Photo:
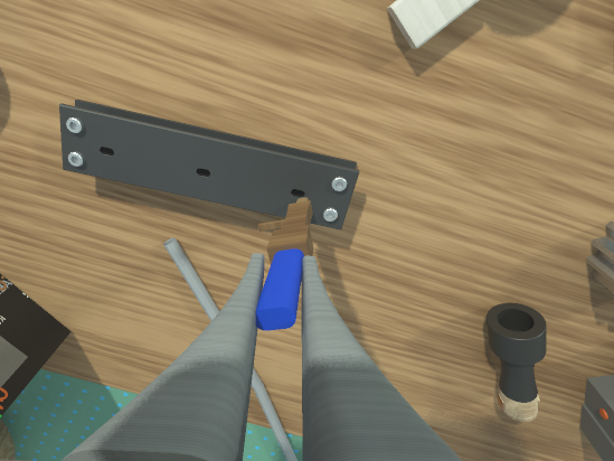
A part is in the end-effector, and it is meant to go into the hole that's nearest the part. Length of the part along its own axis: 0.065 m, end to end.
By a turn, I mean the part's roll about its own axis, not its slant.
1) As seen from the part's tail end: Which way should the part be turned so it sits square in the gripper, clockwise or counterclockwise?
Clockwise
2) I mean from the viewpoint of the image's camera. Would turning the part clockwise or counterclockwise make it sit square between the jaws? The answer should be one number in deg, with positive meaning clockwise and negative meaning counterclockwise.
15.2
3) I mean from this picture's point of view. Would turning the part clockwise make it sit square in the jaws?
Yes
